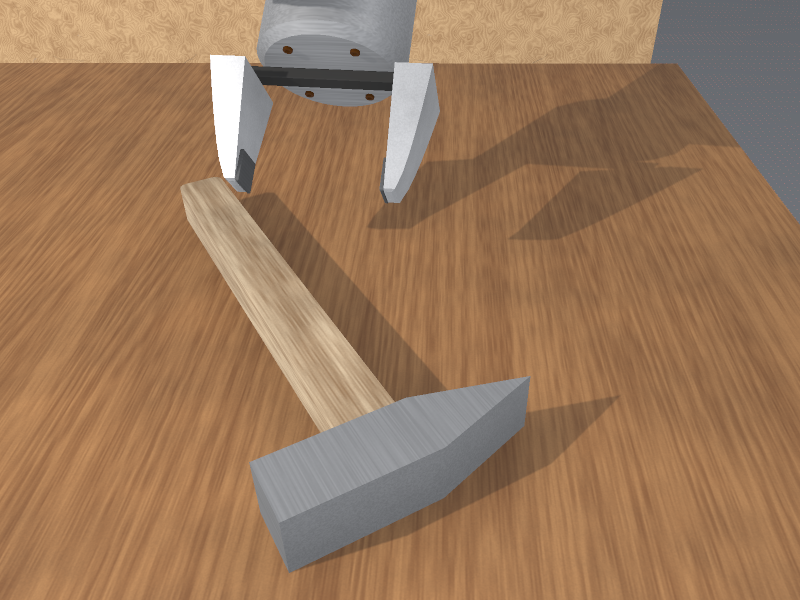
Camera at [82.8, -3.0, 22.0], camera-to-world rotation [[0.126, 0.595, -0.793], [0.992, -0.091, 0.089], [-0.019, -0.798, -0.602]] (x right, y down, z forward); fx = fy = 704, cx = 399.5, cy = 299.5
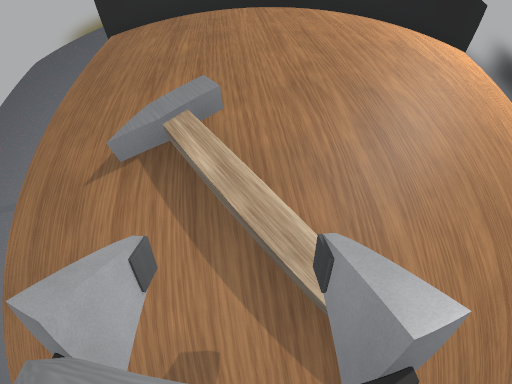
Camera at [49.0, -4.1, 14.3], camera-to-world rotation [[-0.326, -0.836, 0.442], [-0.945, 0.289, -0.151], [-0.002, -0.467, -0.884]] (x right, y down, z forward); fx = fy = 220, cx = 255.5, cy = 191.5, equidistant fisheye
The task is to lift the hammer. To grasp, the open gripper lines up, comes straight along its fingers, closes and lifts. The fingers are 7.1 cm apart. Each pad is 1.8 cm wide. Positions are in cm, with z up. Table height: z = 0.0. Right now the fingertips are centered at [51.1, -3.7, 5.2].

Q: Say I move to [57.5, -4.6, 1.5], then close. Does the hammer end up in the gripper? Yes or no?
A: No

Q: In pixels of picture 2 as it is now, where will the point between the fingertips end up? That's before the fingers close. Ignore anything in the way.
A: [223, 173]
